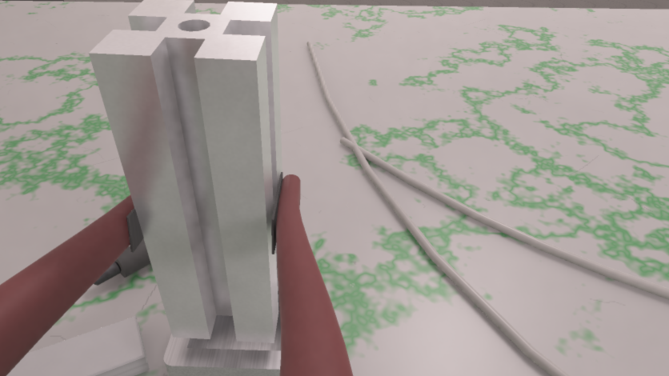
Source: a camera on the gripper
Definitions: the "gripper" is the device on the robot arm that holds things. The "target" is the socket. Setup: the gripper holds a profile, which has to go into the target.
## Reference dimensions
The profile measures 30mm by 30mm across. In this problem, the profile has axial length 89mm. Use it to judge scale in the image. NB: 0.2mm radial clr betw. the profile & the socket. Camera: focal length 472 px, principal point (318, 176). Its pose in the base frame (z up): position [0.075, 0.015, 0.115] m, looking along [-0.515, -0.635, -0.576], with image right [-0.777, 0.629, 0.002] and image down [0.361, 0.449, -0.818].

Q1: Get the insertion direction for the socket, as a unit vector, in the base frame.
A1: [0.00, 0.00, -1.00]
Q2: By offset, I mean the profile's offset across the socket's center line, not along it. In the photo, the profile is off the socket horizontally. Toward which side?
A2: The left side
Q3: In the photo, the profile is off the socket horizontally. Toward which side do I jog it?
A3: The right side
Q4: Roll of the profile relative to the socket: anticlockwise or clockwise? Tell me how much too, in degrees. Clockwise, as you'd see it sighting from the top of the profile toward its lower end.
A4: clockwise, 1°
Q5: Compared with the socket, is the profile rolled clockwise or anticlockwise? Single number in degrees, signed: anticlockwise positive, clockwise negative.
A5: -1
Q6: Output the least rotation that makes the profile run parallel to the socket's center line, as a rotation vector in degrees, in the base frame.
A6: [3, -1, 0]
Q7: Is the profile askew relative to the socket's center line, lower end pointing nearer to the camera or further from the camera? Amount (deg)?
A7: further, 4°
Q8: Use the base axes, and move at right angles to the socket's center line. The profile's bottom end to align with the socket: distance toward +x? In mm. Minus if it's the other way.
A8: -3
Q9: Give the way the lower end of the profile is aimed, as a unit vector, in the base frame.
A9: [-0.02, -0.06, -1.00]
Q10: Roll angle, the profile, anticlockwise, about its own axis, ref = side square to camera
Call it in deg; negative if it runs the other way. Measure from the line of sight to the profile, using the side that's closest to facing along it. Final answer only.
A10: -18
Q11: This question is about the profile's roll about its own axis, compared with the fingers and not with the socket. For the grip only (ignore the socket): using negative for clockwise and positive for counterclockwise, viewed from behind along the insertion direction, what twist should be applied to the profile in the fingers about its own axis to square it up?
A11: 3°
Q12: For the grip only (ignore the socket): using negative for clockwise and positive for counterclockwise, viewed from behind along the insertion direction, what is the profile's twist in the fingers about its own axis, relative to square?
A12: -3°
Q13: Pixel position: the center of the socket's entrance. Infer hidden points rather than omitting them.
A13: (245, 308)
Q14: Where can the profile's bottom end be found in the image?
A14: (233, 298)
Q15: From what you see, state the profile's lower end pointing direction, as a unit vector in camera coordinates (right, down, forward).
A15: [-0.02, 0.78, 0.62]
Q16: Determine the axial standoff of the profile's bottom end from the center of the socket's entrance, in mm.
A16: 6 mm
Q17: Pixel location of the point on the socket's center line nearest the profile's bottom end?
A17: (243, 295)
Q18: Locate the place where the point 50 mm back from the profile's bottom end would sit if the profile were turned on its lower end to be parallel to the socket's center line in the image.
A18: (213, 168)
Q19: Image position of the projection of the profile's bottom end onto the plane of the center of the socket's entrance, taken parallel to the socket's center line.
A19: (235, 311)
